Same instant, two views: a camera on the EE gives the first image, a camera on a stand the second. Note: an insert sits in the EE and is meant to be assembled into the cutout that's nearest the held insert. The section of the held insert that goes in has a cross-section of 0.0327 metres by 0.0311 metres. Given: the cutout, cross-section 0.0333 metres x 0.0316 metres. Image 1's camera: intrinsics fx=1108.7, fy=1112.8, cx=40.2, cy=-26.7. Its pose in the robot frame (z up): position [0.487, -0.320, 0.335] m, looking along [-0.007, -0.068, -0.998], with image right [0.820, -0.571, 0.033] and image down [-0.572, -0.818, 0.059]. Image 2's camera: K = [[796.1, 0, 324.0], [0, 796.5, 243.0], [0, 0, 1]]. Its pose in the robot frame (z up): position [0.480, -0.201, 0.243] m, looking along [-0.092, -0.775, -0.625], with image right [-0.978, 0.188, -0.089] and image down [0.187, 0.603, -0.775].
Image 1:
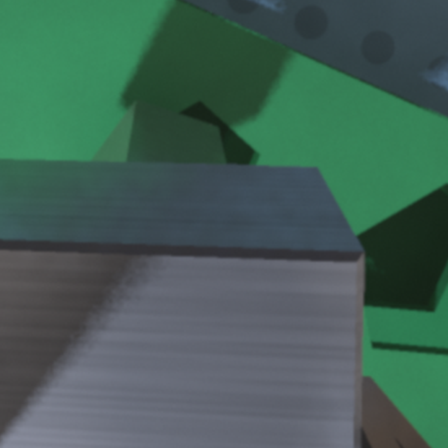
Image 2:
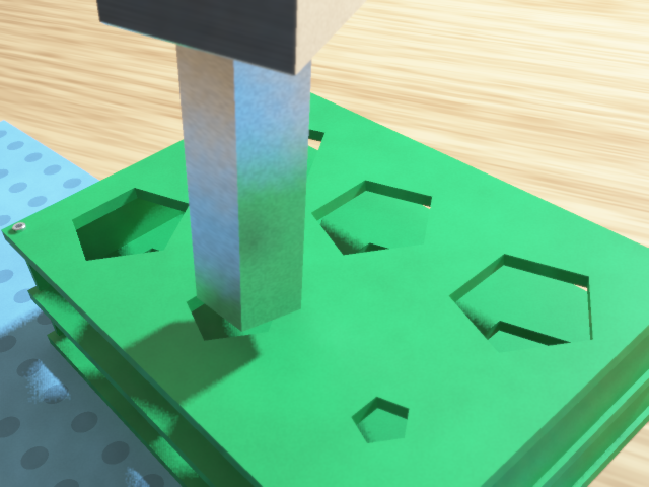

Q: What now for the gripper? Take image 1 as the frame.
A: Tilt the insert's back end 9° right, pivoting on its tip. Turn it 24° clockwise, as seen from its back end. Move the insert 10.2 mm right and 3.5 mm down in the image. Then guide it straight in.
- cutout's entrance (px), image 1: (192, 169)
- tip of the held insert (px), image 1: (158, 168)
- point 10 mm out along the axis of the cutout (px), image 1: (199, 179)
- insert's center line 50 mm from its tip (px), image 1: (156, 230)
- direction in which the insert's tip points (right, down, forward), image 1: [0.12, -0.07, 0.99]
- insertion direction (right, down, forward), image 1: [-0.03, -0.06, 1.00]
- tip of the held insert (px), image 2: (251, 291)
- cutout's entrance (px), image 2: (235, 306)
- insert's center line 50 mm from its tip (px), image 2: (249, 162)
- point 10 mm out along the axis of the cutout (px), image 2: (230, 283)
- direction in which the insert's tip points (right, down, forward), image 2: [-0.05, 0.74, 0.67]
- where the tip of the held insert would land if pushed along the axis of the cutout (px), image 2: (257, 320)
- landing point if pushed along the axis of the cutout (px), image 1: (151, 156)

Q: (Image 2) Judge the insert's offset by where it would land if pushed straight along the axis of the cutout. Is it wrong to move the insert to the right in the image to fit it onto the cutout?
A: Yes

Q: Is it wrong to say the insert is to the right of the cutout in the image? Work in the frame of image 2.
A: No
